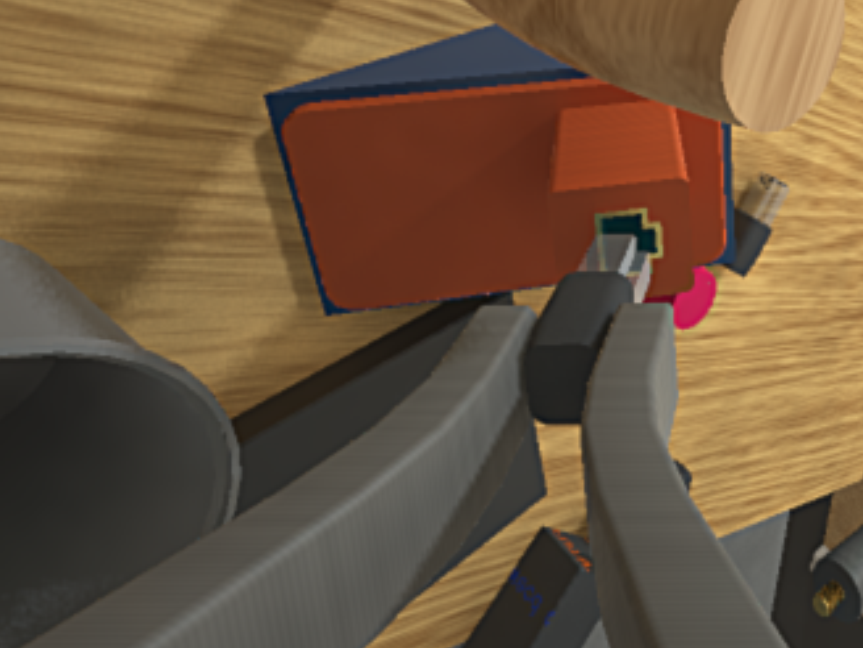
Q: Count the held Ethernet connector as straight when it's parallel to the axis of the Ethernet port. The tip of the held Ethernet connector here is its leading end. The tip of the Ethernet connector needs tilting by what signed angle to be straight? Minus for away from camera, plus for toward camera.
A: +11°
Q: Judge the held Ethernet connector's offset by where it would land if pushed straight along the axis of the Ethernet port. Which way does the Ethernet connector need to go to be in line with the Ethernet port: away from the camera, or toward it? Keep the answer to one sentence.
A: It needs to go toward the camera.
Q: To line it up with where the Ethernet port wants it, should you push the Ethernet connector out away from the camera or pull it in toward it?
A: Pull in
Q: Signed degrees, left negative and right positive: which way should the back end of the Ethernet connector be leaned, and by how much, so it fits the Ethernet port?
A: +13°
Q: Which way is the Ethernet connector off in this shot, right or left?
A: It's off to the left.
